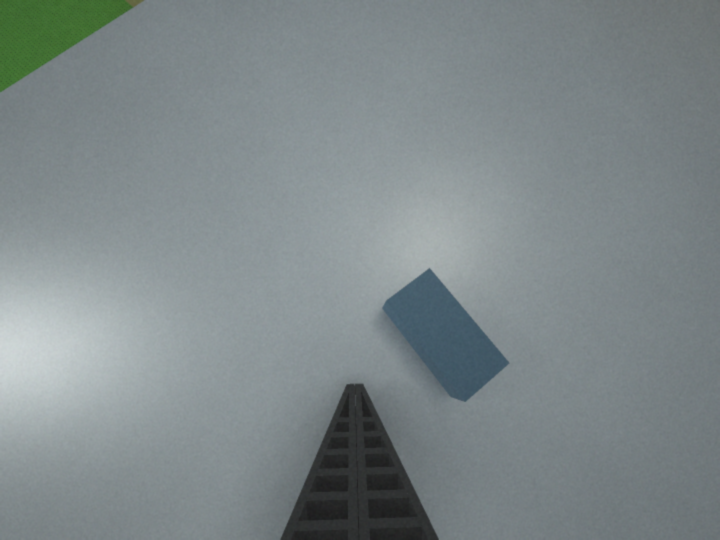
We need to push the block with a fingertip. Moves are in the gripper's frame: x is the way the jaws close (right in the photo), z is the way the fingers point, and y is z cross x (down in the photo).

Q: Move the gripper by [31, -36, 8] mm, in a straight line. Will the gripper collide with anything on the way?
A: Yes

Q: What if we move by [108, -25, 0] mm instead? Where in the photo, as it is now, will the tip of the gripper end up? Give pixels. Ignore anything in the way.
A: [592, 346]
